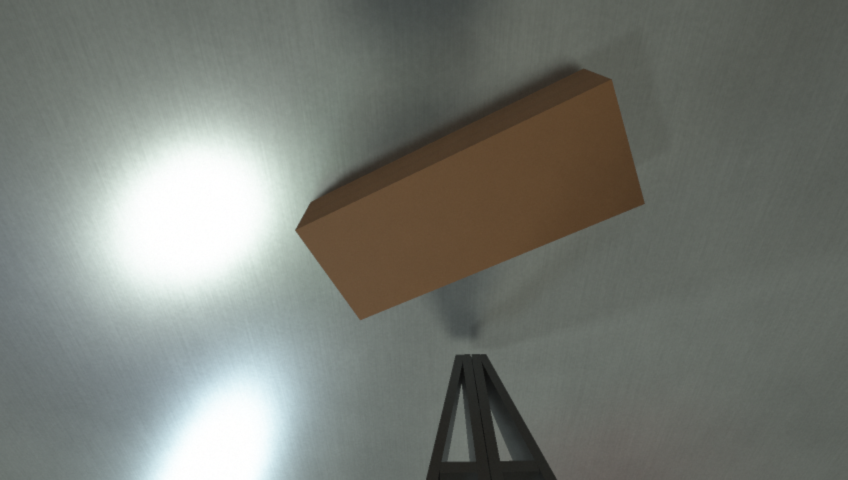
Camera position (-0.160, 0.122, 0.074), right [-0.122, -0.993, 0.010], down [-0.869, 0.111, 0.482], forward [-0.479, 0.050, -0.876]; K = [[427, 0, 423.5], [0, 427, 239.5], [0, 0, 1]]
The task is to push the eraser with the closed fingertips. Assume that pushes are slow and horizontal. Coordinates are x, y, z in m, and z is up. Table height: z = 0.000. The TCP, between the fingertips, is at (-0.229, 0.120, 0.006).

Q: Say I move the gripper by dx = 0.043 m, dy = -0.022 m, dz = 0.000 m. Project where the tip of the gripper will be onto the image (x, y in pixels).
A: (583, 161)

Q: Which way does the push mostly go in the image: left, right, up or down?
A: up

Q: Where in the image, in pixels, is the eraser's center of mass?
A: (464, 202)

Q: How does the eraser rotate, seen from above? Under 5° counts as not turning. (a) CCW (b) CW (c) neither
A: a
